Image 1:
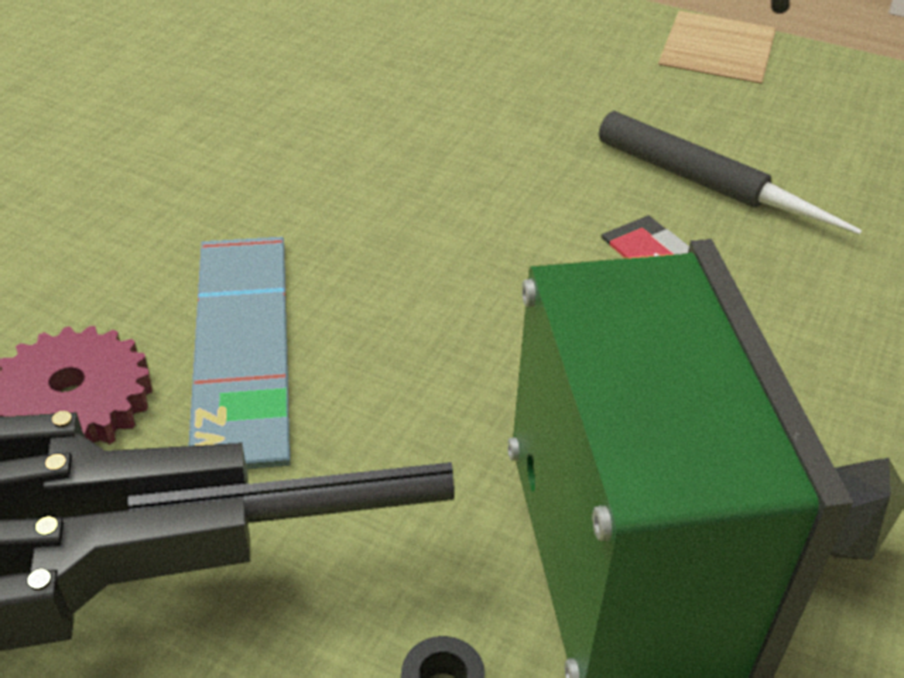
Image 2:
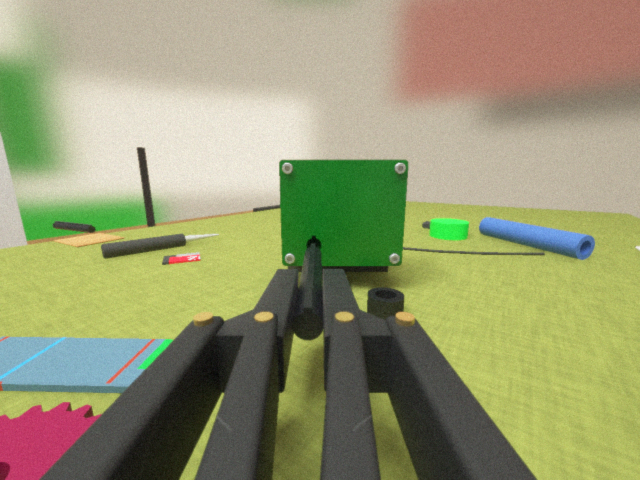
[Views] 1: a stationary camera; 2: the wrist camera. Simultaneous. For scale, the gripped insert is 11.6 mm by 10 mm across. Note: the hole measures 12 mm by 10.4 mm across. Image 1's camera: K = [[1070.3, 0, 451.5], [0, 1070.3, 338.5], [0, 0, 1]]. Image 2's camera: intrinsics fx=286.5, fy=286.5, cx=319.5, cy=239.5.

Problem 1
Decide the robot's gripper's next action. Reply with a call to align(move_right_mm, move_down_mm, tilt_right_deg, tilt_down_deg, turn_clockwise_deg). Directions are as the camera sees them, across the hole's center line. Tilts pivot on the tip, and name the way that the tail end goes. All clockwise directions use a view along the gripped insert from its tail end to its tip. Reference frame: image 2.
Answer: align(0.1, 0.0, 0, 0, 0)
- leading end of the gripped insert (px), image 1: (451, 481)
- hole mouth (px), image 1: (531, 473)
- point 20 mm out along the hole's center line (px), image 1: (457, 481)
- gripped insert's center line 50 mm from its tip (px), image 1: (261, 502)
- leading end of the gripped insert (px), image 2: (313, 254)
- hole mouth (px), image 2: (313, 245)
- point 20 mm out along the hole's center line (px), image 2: (313, 253)
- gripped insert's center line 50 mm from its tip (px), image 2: (310, 286)
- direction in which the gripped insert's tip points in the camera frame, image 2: [0.00, -0.23, 0.97]
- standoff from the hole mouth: 21 mm
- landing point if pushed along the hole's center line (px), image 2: (313, 245)
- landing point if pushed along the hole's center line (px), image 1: (530, 472)
